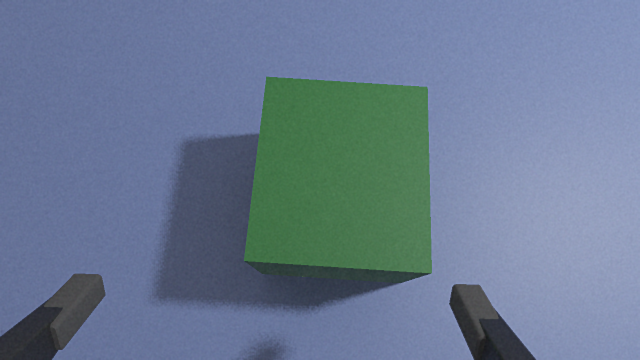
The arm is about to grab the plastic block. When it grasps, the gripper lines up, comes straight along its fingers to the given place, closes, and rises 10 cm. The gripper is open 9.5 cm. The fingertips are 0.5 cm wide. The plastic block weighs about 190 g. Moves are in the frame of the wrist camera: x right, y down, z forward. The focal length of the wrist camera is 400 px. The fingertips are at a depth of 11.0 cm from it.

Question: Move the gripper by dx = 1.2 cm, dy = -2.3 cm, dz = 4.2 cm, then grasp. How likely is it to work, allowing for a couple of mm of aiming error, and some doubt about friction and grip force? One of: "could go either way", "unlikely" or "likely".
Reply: likely

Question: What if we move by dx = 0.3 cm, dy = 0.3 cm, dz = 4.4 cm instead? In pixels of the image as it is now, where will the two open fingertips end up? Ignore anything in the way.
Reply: [173, 263] and [420, 269]

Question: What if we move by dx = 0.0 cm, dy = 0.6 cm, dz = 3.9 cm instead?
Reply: [161, 274] and [416, 281]

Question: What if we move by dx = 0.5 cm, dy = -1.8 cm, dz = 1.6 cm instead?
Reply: [147, 214] and [450, 223]

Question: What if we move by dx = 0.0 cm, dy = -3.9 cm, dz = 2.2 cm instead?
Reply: [140, 148] and [428, 157]
